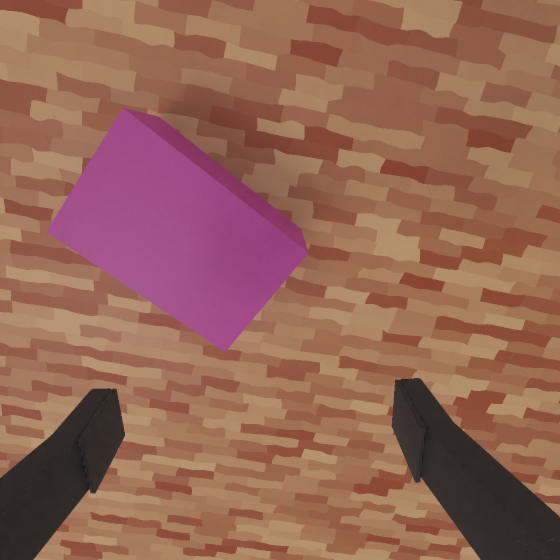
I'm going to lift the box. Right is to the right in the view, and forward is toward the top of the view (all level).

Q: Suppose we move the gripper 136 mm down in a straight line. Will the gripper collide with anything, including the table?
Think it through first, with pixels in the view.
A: Path of the gripper's tip: [257, 407] to [264, 290]
Height above the table: 162 mm to 26 mm
After 92 mm, a finger hits the box at [175, 318].
Answer: Yes.
